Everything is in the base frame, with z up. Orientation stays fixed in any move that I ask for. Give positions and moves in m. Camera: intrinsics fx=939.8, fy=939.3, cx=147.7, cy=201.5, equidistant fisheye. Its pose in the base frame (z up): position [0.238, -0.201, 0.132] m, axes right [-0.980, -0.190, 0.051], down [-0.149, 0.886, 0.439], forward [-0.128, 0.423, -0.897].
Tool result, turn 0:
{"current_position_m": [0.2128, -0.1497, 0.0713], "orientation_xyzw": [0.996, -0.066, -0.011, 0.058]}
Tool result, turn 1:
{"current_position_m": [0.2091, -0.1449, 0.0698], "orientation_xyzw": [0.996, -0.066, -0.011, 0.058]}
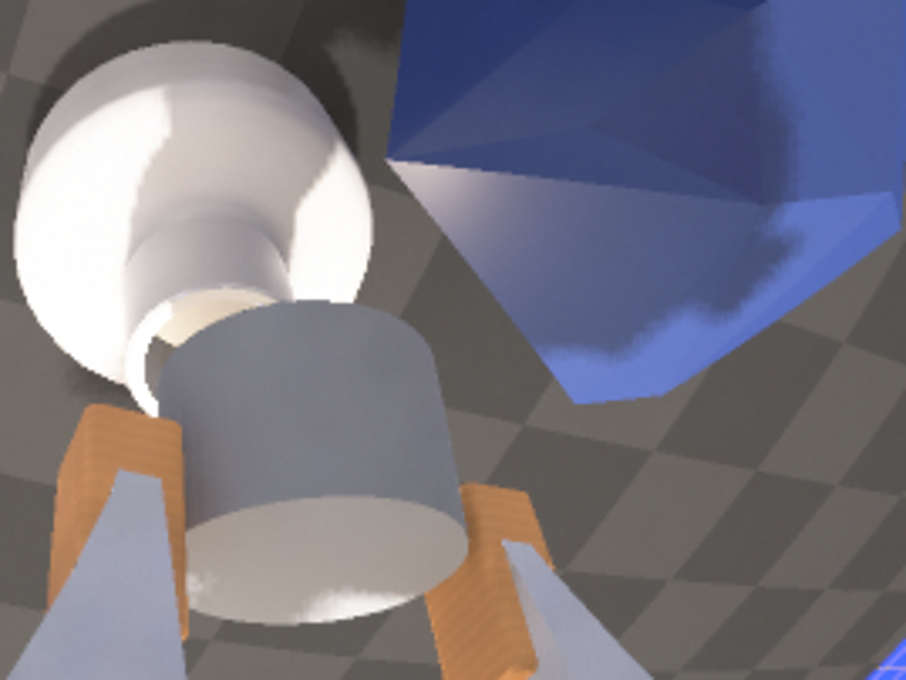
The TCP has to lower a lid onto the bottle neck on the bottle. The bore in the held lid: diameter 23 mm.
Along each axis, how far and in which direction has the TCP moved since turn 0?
[-0.0037, 0.0048, -0.0015]

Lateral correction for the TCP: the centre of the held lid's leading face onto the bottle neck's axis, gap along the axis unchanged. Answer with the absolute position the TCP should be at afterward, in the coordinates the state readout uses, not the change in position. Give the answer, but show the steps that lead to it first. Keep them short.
Now at [0.2091, -0.1449, 0.0698]
Move by [0.0042, 0.0086, 0.0000]
x: 0.2091 + 0.0042 = 0.2133
y: -0.1449 + 0.0086 = -0.1363
z: 0.0698 + 0.0000 = 0.0698
Final answer: [0.2133, -0.1363, 0.0698]
